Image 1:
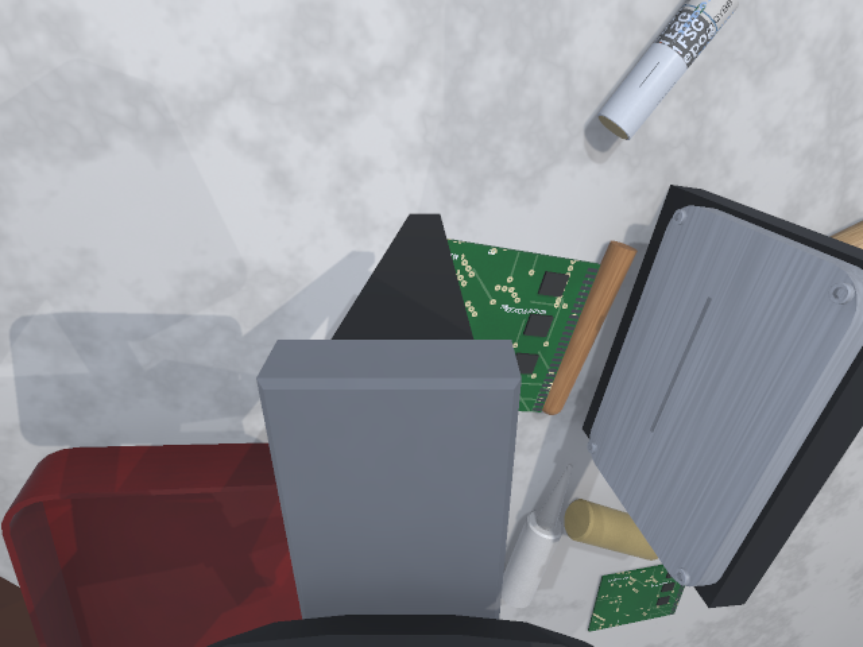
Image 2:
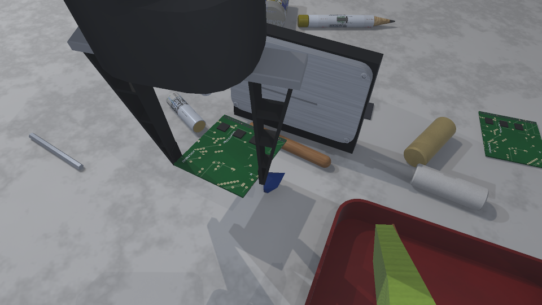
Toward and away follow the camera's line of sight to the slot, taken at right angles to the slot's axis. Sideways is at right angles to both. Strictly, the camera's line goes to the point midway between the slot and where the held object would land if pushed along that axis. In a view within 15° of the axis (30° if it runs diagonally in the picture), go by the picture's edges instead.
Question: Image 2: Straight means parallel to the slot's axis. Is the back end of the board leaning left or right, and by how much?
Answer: Left, 6°
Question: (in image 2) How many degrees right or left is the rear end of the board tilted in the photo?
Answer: 6° left.
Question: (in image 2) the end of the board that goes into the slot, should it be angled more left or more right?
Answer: left
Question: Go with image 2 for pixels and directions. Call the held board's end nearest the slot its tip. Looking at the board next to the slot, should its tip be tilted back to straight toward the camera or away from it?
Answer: Its tip should be tilted back toward the camera.
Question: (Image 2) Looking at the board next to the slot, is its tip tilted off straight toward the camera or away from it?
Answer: Its tip is tilted off away from the camera.
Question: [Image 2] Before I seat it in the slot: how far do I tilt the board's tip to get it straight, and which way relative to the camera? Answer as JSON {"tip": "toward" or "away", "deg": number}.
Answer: {"tip": "toward", "deg": 2}
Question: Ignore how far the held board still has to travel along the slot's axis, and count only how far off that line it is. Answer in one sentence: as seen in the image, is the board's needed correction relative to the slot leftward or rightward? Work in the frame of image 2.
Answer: Its needed correction is rightward.
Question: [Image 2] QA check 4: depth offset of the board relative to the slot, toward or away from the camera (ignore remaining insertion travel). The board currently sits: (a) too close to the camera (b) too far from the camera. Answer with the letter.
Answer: b
